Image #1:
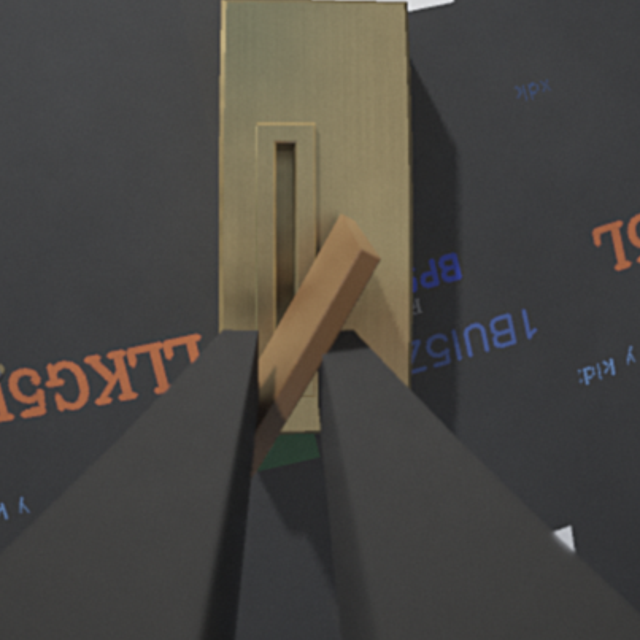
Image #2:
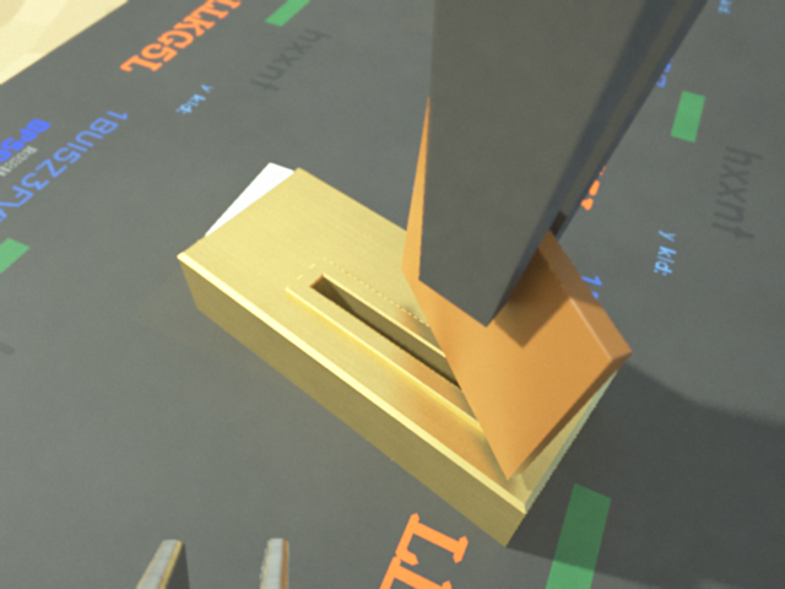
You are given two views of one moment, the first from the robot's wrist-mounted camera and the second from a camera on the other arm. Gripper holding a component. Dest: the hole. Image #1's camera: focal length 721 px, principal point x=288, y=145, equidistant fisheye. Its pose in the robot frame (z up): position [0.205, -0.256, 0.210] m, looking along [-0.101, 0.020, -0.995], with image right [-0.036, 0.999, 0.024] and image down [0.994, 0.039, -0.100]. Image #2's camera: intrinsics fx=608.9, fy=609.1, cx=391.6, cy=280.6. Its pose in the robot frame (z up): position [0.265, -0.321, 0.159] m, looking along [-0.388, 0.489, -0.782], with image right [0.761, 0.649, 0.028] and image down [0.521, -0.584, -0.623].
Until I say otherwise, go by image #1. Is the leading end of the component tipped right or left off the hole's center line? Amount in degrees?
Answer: right, 2°

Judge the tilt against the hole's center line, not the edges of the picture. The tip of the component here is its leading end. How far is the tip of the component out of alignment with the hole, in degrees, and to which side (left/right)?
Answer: 2 degrees, right

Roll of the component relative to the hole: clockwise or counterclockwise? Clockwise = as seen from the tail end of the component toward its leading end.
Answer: clockwise

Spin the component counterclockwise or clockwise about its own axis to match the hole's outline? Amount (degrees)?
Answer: counterclockwise, 29°

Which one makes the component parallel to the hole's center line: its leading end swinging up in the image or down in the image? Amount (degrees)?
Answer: down, 6°

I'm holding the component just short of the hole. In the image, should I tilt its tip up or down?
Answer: Down

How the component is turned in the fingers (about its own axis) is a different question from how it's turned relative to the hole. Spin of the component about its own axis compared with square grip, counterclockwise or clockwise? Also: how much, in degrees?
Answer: clockwise, 29°

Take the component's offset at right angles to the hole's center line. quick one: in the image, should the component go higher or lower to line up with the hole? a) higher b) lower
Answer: a
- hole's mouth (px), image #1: x=285, y=261
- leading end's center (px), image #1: x=289, y=320
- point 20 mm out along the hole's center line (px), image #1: x=287, y=267
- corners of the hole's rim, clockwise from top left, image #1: x=275, y=142, x=295, y=142, x=295, y=378, x=275, y=378
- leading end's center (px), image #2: x=455, y=361
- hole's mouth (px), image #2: x=405, y=339
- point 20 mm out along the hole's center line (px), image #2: x=409, y=291
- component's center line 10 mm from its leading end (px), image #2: x=463, y=342
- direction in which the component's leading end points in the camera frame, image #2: [-0.08, 0.54, 0.84]
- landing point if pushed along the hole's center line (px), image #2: x=454, y=368
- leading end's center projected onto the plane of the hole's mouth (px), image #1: x=289, y=318

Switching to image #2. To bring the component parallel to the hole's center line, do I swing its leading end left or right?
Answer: right

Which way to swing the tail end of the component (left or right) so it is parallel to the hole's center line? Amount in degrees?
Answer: left, 4°

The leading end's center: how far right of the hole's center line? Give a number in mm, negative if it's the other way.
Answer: 13.1

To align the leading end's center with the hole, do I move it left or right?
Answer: left
